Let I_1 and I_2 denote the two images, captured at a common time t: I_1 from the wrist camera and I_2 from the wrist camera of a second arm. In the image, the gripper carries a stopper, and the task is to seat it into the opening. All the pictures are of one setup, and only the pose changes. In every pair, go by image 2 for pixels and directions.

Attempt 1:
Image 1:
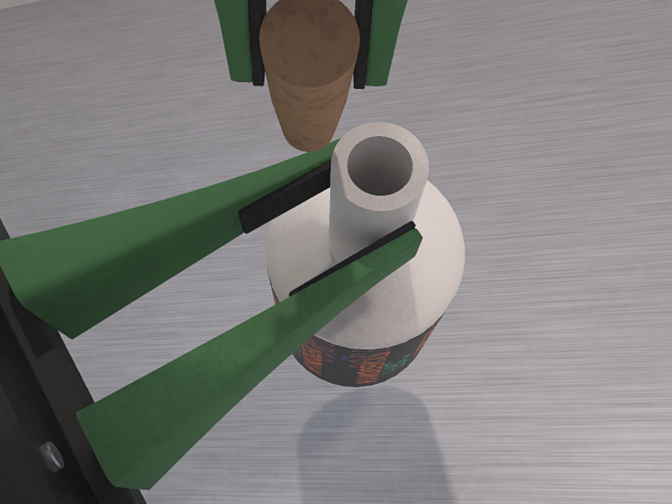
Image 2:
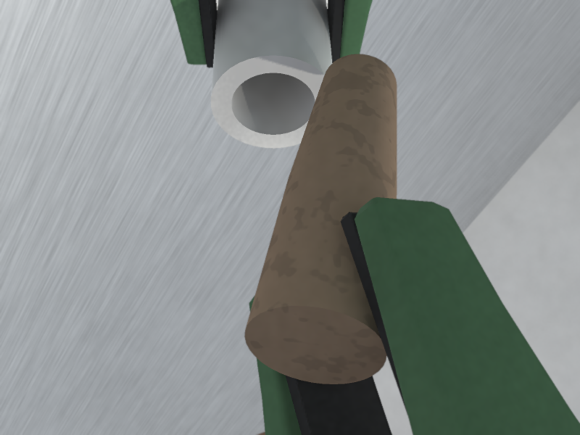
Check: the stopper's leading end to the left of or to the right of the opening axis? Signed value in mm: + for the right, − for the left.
12.4
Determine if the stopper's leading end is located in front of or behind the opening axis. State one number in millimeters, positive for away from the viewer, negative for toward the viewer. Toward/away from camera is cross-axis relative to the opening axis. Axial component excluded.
-7.8
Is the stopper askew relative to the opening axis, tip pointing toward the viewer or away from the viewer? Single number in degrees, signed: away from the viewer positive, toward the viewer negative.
7
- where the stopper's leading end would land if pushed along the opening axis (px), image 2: (355, 58)
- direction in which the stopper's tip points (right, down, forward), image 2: [0.17, -0.73, 0.66]

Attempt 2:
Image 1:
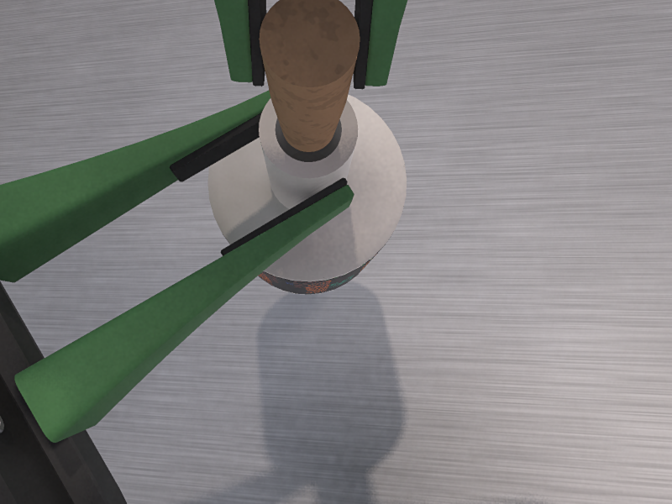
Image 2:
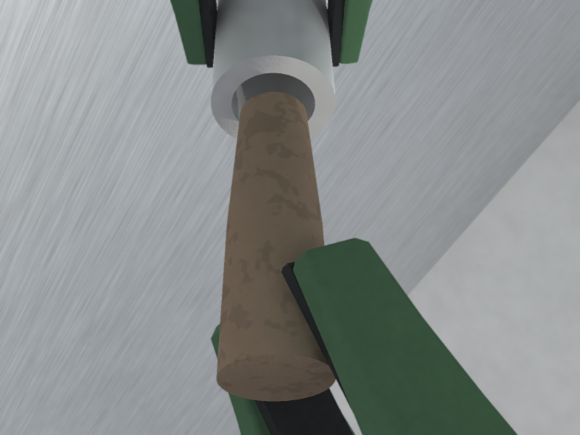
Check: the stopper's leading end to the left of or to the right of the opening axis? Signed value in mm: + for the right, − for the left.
0.0
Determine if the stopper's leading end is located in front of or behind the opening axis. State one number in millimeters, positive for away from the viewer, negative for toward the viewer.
0.0
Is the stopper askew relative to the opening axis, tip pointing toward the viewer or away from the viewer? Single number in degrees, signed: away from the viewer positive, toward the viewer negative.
0
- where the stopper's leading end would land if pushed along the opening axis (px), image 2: (273, 105)
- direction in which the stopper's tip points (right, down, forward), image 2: [-0.02, -0.80, 0.60]

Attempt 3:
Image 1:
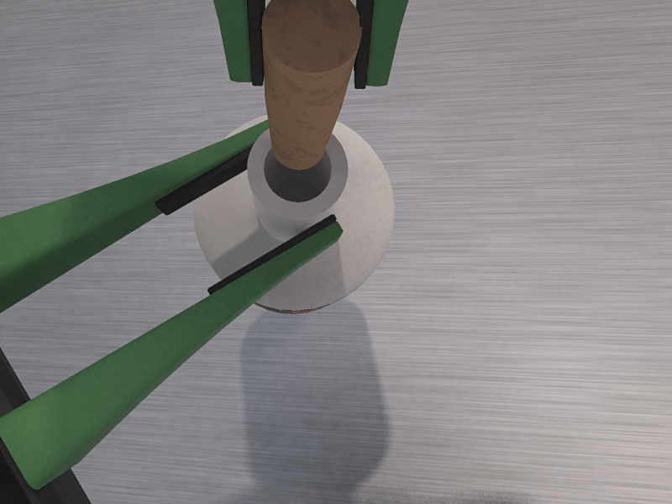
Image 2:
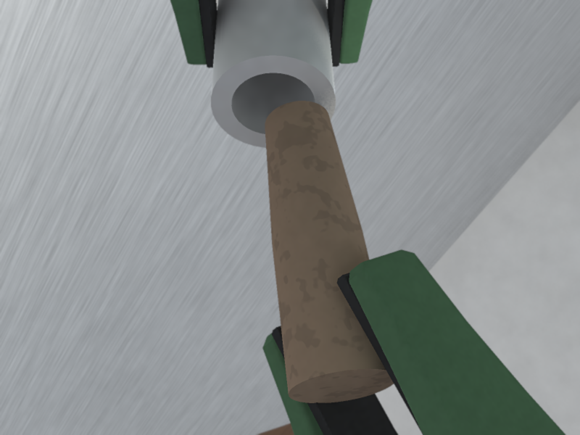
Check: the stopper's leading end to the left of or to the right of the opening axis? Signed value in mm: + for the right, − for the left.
3.6
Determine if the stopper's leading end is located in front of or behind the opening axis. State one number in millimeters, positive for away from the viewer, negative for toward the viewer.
2.4
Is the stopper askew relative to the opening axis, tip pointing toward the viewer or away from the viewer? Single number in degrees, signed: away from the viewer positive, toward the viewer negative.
-6
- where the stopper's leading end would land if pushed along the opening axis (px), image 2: (296, 116)
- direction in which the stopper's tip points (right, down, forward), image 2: [-0.13, -0.85, 0.51]
